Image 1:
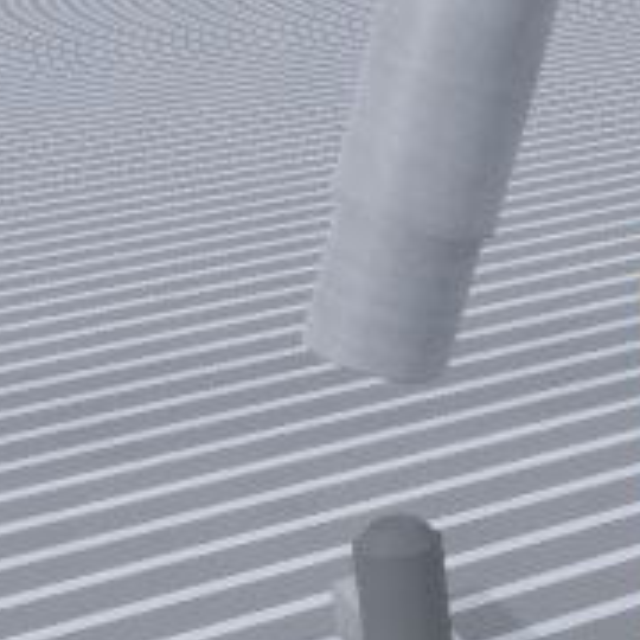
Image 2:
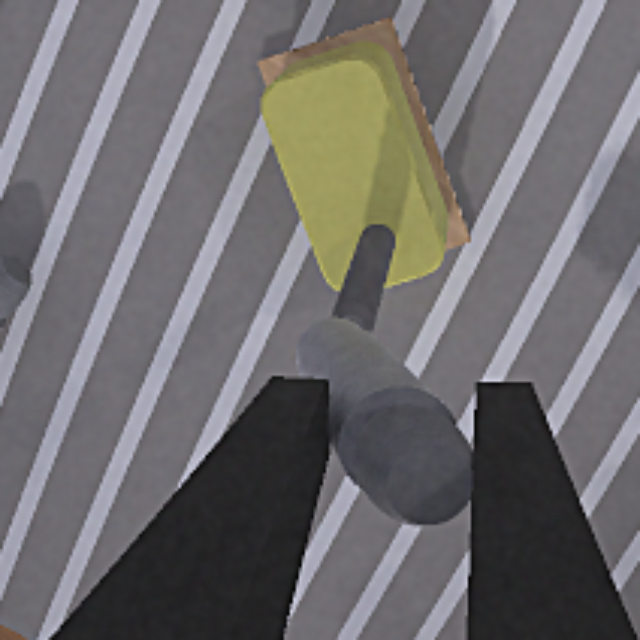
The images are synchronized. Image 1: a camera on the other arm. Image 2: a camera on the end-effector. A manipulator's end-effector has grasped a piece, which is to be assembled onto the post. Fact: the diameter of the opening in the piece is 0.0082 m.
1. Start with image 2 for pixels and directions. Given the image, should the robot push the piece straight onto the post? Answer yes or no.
No. Swing the piece's rear end 11° to the left and 17° away from the viewer, pivoting on its leading end. Shift the piece 1 mm to the right and 1 mm away from the viewer. Then slide it straight on.
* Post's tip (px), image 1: (394, 522)
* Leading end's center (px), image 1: (373, 358)
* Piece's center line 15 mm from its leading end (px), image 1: (418, 191)
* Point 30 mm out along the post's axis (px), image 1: (356, 183)
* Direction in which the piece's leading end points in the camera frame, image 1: [-0.30, 0.93, 0.22]
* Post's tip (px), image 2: (351, 325)
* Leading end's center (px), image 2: (334, 354)
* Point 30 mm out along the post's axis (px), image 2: (327, 401)
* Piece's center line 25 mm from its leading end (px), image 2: (358, 388)
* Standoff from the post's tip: 15 mm
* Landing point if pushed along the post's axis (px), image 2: (345, 321)
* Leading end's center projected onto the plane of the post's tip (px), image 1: (391, 517)
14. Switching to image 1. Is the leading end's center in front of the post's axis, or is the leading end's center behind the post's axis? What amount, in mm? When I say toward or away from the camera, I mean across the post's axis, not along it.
Behind, 1 mm
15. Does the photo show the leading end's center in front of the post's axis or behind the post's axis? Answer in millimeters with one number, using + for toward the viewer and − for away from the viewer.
-1
